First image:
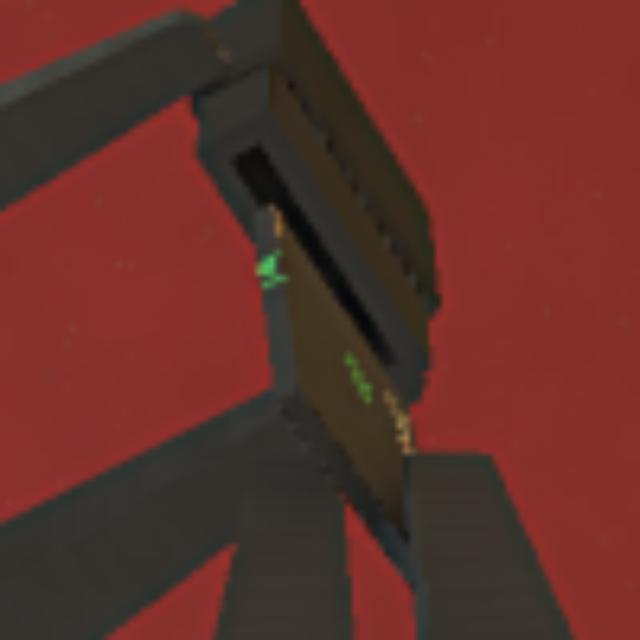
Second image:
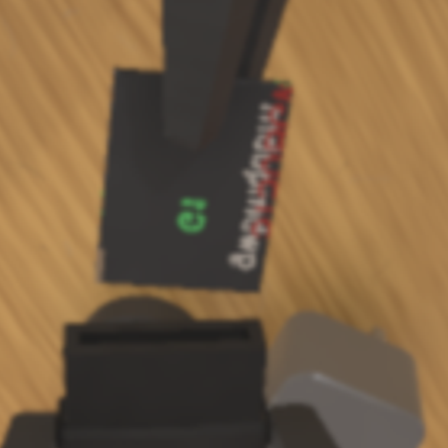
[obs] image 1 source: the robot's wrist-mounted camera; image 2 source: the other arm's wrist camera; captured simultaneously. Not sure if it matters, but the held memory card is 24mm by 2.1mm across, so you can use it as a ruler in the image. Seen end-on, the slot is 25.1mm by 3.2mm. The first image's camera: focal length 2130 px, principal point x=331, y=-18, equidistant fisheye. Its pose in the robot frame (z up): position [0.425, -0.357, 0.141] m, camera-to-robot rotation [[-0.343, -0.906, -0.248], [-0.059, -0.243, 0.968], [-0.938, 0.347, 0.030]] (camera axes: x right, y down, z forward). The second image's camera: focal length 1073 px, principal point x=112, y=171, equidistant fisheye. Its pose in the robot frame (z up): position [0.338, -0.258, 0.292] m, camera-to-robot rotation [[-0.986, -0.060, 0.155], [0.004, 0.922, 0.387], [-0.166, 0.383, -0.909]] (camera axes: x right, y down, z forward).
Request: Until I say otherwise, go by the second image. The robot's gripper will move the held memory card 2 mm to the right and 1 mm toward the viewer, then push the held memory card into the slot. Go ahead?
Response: Not yet. That move goes the wrong way. Swing the held memory card's rear end 5.6° to the left and 2.7° toward the viewer, pivoting on its leading end. Shift the held memory card 2 mm to the left and 1 mm toward the viewer. Then guide it straight in.
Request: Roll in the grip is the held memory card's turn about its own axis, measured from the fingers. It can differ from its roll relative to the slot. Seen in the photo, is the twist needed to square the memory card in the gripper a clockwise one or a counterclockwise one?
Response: It's a clockwise twist.
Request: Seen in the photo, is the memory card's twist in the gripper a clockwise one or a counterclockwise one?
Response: It's a counterclockwise twist.
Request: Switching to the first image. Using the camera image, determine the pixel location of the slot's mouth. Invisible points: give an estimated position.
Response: x=315, y=262
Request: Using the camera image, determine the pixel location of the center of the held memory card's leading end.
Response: x=331, y=312
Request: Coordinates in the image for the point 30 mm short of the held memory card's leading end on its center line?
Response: x=365, y=495
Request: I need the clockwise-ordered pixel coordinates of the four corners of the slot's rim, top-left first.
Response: x=229, y=160, x=259, y=143, x=398, y=359, x=369, y=375
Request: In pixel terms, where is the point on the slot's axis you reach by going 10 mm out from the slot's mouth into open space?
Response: x=314, y=306
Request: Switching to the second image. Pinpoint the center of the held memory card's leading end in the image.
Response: x=177, y=286
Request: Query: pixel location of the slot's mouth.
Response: x=164, y=336
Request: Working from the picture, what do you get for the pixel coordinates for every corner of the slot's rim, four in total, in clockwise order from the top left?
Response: x=79, y=331, x=247, y=327, x=249, y=339, x=79, y=344
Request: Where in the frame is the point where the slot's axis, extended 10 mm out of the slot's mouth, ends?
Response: x=164, y=278
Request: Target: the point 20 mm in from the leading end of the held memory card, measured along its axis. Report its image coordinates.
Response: x=193, y=158
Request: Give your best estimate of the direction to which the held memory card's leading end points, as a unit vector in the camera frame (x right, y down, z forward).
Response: [-0.09, 0.91, 0.40]
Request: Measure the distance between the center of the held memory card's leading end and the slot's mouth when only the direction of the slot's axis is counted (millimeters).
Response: 8 mm
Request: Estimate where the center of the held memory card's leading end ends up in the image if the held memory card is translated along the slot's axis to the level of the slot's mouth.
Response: x=176, y=333
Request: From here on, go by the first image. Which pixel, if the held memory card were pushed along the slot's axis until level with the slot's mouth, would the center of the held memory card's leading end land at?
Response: x=331, y=275
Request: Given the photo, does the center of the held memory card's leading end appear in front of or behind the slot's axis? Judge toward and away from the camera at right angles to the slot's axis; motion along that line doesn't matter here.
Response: Behind
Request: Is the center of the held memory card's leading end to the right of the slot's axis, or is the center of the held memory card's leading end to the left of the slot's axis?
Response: Right
